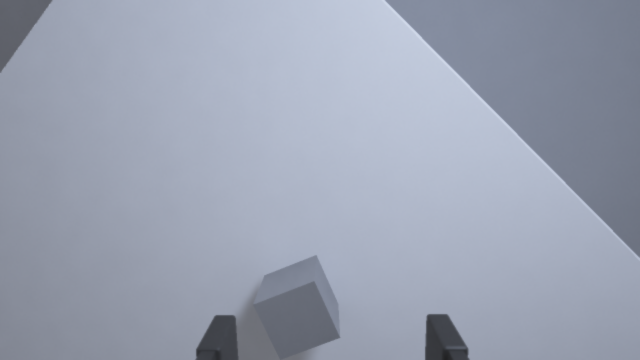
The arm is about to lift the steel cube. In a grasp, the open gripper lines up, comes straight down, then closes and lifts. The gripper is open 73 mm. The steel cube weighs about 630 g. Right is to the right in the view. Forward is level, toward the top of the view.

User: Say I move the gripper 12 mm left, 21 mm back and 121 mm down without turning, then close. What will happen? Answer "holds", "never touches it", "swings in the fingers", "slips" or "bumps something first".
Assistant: slips

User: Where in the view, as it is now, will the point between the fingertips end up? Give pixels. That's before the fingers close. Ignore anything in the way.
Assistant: (312, 262)

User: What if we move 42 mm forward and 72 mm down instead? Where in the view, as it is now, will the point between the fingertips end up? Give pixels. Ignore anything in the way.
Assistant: (330, 192)

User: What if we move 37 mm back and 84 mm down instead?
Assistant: (329, 309)

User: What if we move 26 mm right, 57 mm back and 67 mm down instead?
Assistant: (372, 356)

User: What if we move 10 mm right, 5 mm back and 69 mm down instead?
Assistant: (346, 272)

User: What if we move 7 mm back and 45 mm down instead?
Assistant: (329, 297)

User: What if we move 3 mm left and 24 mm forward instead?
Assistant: (324, 280)

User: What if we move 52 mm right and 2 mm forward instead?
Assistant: (465, 334)
